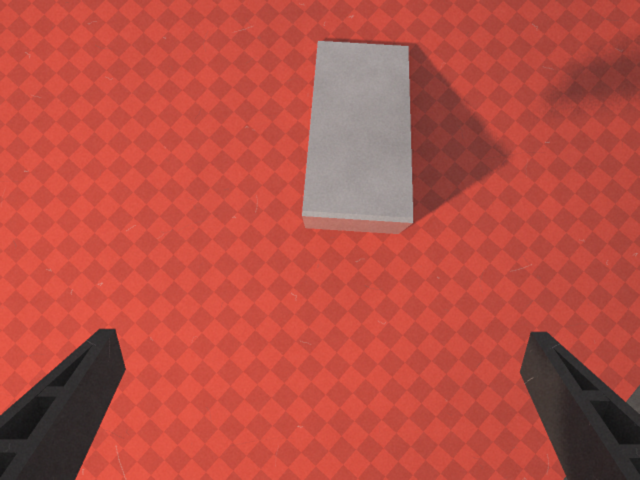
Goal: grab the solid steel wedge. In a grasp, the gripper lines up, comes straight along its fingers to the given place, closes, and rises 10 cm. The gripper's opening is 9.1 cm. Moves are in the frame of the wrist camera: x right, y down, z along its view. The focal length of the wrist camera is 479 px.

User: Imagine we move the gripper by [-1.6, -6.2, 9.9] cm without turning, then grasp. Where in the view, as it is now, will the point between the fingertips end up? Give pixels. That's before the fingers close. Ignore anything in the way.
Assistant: [283, 154]

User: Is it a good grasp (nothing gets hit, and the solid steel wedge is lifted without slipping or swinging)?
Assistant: No

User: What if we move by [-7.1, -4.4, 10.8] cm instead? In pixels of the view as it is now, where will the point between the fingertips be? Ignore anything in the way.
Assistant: [163, 197]

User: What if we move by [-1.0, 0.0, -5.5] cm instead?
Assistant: [237, 466]
